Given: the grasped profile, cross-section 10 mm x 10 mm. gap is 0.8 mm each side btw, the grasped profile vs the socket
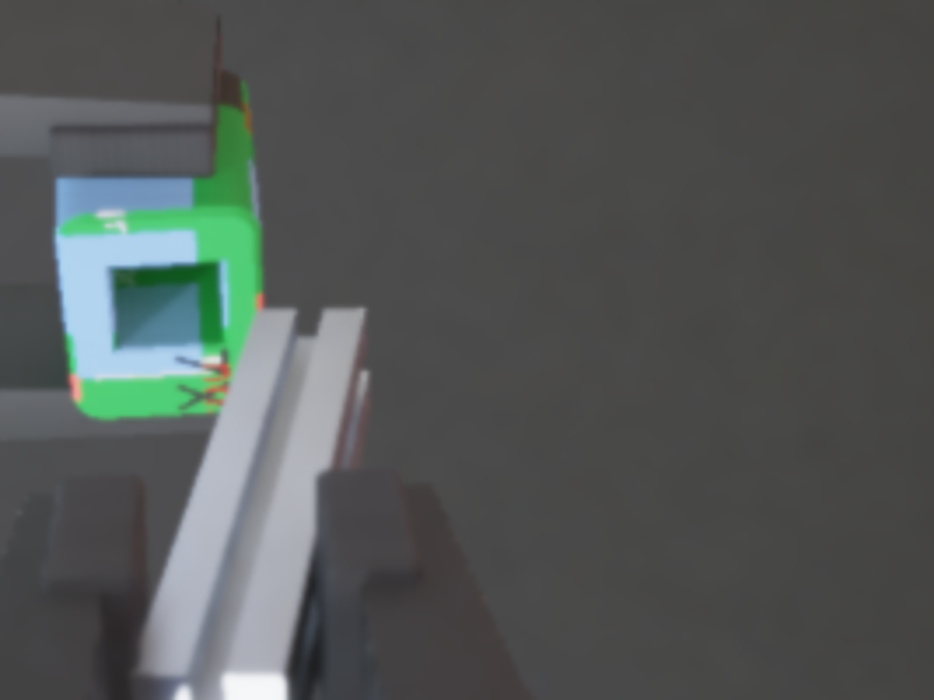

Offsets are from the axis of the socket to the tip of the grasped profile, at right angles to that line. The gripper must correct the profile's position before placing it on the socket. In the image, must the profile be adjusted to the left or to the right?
To the left

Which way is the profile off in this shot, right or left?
It's off to the right.

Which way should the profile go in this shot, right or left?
It should go left.

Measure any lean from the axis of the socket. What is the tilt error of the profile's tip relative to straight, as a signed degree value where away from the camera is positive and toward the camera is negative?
+19°

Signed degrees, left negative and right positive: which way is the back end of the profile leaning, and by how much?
-10°

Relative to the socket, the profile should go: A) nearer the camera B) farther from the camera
B

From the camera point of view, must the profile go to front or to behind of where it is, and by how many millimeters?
To behind, 12 mm

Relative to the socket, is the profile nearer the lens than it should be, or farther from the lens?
Nearer
